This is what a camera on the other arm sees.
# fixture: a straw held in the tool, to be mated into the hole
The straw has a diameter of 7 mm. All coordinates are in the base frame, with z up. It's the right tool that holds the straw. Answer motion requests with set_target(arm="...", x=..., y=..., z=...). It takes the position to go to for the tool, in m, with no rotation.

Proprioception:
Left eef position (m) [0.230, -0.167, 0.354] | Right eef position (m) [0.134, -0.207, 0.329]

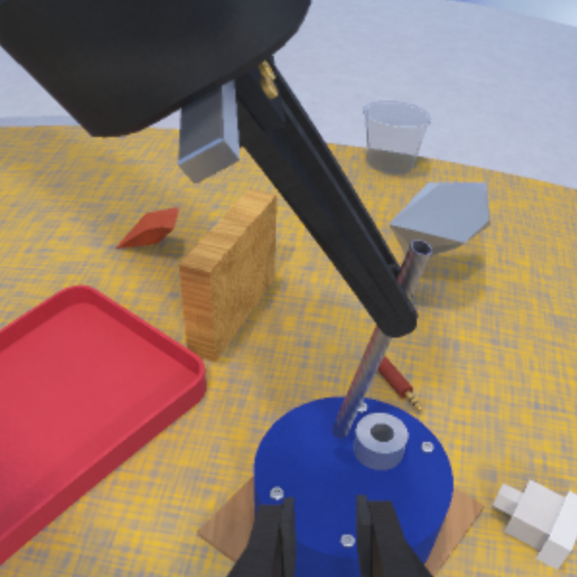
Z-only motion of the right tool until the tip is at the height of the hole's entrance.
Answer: set_target(arm="right", x=0.134, y=-0.207, z=0.328)
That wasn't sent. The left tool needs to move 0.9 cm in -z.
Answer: set_target(arm="left", x=0.230, y=-0.167, z=0.345)
